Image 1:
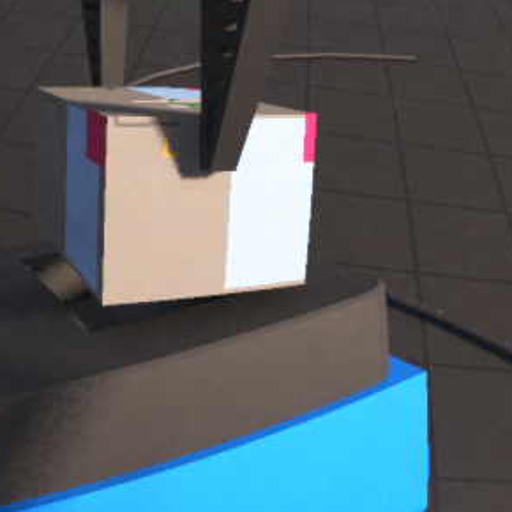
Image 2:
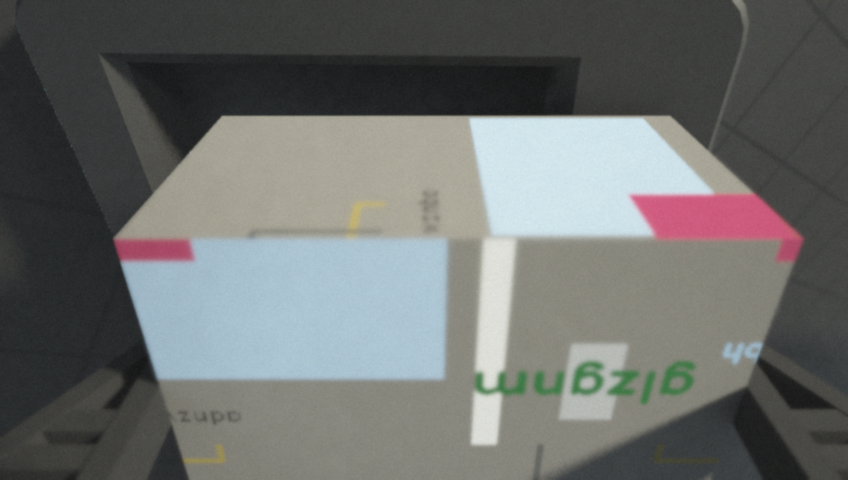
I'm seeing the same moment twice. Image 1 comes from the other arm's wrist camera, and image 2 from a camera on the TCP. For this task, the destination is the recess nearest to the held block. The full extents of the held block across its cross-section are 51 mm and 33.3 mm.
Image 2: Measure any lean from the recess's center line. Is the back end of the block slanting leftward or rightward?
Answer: It slants rightward.

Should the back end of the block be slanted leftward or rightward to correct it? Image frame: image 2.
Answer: It should be slanted leftward.

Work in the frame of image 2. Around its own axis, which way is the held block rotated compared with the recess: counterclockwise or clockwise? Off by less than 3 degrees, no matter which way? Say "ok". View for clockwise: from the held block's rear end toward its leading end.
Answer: ok

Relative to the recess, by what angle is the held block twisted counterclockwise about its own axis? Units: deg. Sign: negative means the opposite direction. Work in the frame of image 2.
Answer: -1

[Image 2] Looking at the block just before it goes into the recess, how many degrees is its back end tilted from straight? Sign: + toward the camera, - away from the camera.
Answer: +10°

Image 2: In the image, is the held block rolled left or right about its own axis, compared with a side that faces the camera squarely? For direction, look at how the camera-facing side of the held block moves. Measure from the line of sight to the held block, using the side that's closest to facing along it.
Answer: right
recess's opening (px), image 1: (141, 268)
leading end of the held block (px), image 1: (151, 249)
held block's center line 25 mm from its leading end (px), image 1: (156, 112)
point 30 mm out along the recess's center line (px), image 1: (120, 121)
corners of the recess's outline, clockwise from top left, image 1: (28, 259), (172, 228), (286, 275), (95, 326)
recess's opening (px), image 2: (349, 194)
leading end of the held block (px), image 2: (443, 241)
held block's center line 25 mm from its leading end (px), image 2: (451, 381)
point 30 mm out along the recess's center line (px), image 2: (292, 369)
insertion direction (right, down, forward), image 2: [0.09, -0.64, 0.77]
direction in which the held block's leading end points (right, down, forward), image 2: [0.00, -0.51, 0.86]
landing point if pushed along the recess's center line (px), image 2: (447, 208)
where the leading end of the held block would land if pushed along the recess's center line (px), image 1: (157, 286)

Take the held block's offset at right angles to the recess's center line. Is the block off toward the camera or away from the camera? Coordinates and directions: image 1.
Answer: toward the camera

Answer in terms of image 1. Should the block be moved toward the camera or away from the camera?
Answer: away from the camera

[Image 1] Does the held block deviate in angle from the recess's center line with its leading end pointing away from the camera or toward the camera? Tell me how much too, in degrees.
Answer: away, 2 degrees

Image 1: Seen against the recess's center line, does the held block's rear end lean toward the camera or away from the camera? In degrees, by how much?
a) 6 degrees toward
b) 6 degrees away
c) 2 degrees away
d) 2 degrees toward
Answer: d
